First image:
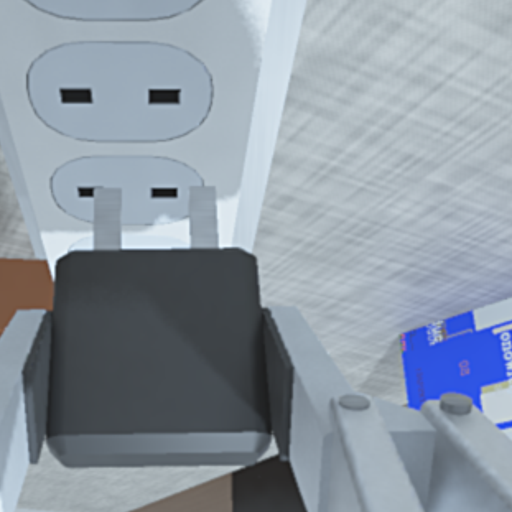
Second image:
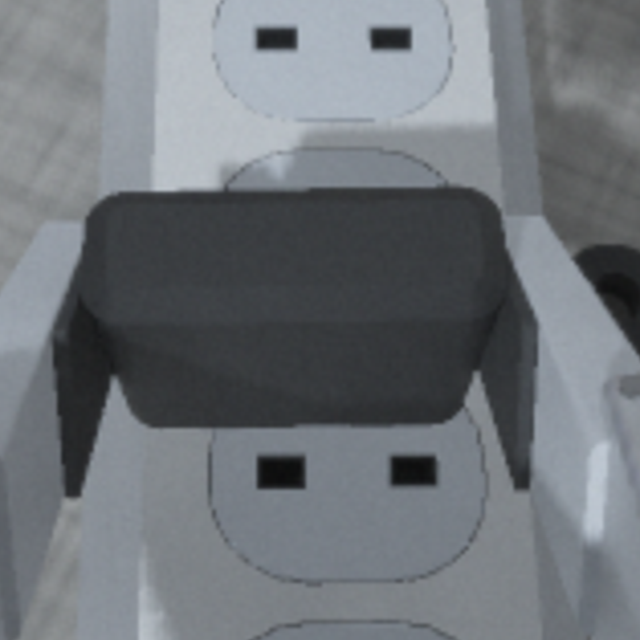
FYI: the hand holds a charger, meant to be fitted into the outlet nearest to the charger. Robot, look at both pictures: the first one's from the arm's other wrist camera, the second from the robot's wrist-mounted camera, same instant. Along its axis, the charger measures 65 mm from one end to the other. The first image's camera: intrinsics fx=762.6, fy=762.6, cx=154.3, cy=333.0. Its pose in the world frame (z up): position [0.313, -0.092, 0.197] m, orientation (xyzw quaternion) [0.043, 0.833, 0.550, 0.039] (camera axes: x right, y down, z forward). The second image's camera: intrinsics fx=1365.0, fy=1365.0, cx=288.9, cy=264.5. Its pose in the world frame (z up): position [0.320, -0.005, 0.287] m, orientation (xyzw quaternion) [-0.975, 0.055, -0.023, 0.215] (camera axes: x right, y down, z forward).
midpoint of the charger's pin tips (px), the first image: (155, 190)
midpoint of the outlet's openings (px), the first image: (120, 96)
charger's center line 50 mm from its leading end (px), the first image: (158, 388)
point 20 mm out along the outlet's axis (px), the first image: (117, 162)
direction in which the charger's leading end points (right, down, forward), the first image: [-0.01, -0.90, 0.44]
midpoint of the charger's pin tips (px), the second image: (296, 416)
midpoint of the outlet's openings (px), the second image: (347, 471)
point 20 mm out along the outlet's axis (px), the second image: (355, 433)
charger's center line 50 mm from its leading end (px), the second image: (294, 296)
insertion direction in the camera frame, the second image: [-0.02, 0.42, 0.91]
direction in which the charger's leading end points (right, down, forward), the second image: [0.01, 0.37, 0.93]
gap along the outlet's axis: 28 mm
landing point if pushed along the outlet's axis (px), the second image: (292, 469)
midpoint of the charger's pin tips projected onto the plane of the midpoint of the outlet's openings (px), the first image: (156, 97)

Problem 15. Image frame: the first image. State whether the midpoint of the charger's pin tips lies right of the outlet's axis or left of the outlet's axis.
right

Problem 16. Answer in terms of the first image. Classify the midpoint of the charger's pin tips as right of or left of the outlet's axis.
right

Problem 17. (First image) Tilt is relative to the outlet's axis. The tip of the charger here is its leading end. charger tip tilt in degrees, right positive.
-2

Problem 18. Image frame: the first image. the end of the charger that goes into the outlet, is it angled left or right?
left

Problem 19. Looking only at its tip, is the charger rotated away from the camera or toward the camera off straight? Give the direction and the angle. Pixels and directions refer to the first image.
Away from the camera, 3°

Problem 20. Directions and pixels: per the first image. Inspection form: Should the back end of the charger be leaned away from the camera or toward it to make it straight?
The back end should be leaned 3° away from the camera.

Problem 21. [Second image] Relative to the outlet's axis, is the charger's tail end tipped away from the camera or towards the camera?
towards

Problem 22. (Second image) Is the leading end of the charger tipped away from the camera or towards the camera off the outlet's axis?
away

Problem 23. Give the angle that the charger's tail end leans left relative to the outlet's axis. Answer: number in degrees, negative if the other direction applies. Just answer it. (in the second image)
1
